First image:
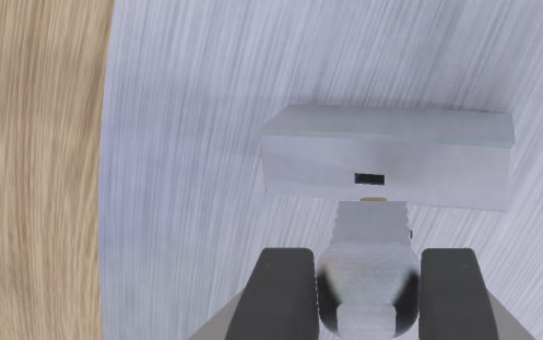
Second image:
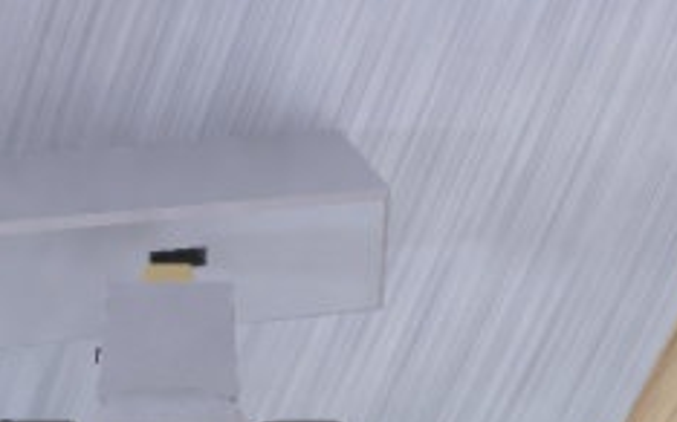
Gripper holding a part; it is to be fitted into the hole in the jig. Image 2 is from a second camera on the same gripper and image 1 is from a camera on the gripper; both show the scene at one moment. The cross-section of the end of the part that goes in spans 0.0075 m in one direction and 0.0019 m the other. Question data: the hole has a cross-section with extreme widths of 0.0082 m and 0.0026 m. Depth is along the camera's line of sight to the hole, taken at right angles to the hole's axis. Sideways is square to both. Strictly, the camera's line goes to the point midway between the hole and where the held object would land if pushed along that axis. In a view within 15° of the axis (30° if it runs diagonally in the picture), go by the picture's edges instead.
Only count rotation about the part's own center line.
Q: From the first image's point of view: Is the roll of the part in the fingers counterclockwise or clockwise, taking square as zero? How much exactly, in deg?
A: 0°
